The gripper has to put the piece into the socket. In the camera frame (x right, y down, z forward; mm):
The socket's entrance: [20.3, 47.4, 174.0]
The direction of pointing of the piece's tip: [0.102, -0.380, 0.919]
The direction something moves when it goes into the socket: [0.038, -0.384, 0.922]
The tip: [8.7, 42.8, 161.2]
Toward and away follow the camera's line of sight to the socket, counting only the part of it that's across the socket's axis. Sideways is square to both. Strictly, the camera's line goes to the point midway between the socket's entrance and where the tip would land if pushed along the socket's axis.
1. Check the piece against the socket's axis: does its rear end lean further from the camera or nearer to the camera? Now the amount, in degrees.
0 deg

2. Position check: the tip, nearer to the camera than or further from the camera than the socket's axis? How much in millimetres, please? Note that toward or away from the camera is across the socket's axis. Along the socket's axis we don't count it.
10.1 mm nearer

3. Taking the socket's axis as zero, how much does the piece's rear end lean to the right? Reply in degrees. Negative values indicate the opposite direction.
-4

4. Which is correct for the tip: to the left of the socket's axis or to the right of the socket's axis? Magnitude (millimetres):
10.4 mm left
